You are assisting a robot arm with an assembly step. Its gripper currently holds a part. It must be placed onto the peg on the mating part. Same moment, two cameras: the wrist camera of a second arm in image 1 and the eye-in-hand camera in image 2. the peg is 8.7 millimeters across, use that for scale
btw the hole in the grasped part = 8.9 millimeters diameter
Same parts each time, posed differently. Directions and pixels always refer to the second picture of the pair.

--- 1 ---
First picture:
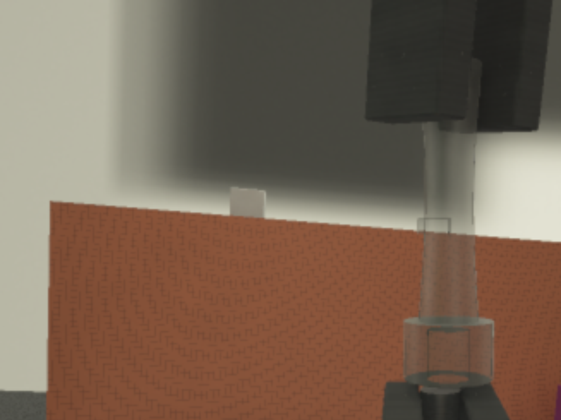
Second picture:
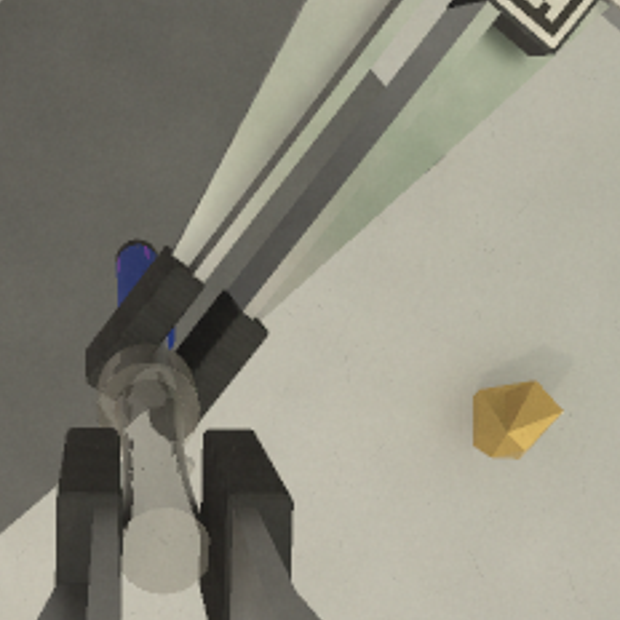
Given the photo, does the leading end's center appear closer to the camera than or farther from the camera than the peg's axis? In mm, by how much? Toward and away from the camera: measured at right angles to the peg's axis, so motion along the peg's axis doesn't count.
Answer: closer, 0.7 mm
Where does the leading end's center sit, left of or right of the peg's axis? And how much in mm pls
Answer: left, 1.7 mm
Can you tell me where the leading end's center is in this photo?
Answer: [146, 389]

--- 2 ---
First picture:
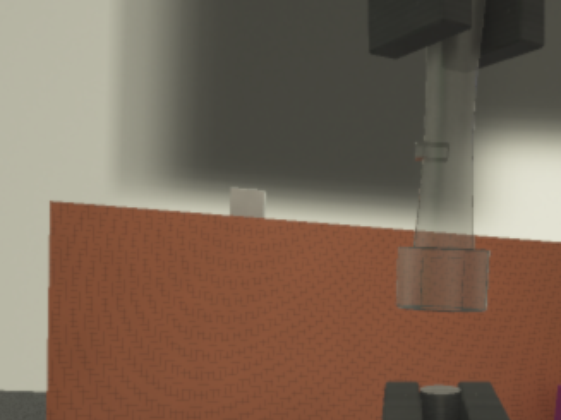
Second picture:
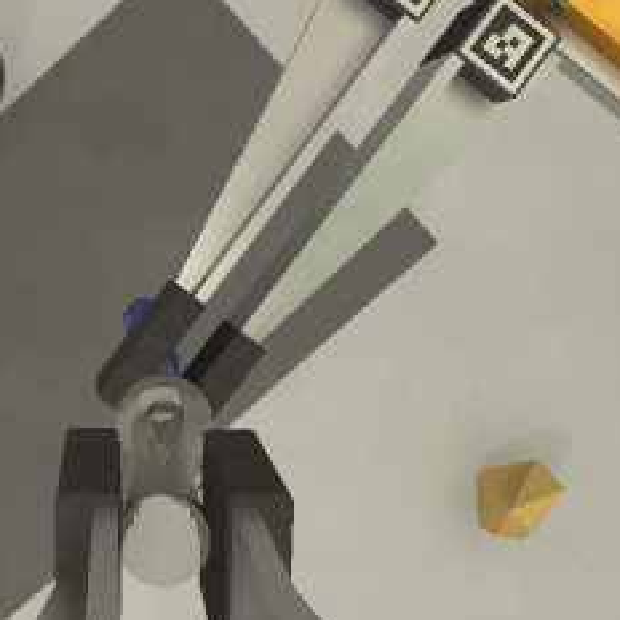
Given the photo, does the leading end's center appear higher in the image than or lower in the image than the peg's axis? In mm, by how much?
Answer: higher, 0.1 mm
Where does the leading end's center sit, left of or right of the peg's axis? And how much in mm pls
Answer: 0.0 mm
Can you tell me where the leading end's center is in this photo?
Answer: [163, 421]

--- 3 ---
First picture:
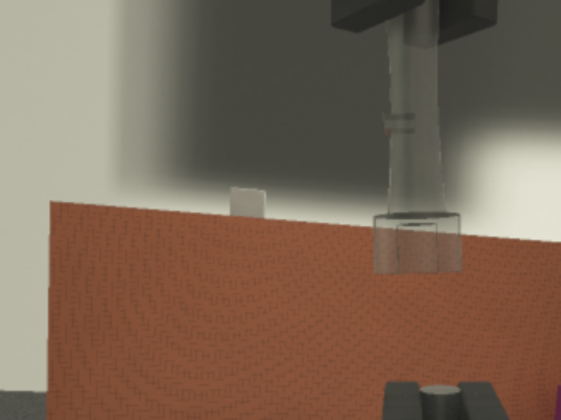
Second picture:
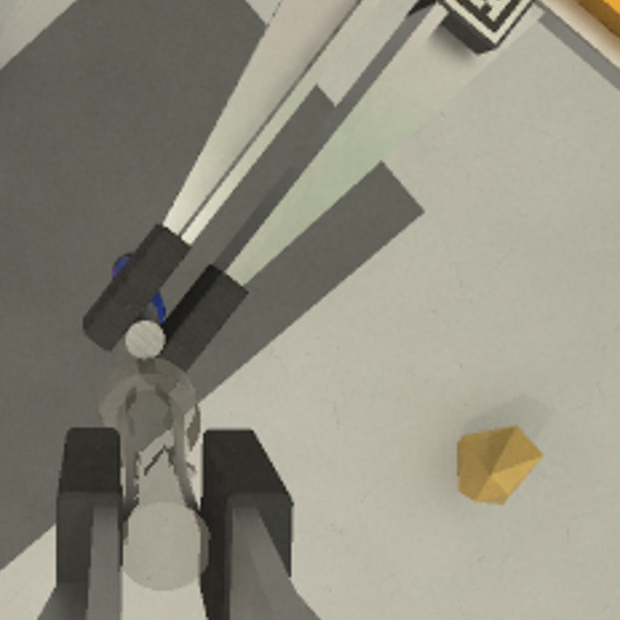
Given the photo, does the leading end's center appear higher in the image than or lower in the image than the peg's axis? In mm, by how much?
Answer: lower, 8.0 mm
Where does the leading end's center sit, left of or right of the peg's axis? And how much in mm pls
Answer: left, 0.4 mm
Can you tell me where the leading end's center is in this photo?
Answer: [147, 402]

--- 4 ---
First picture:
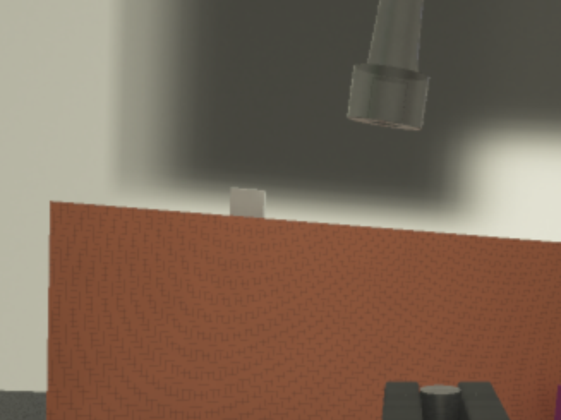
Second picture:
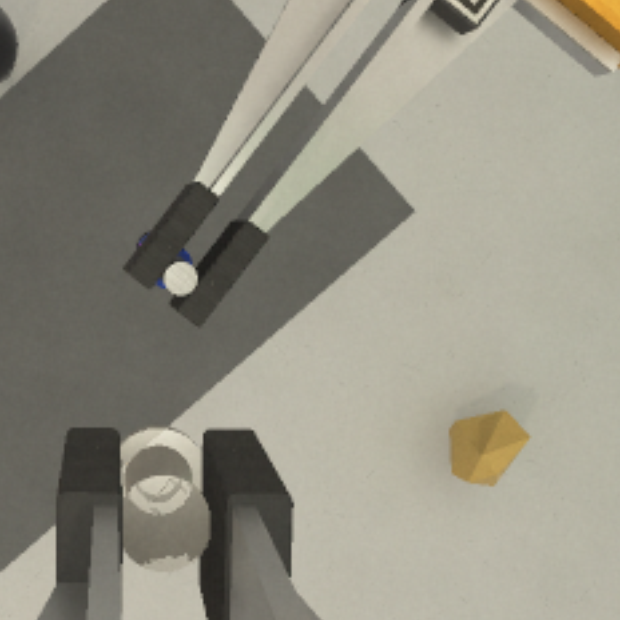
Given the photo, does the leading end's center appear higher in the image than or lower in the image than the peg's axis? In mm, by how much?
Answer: lower, 33.3 mm
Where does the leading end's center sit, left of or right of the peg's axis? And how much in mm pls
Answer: left, 9.7 mm
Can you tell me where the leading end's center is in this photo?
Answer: [157, 472]
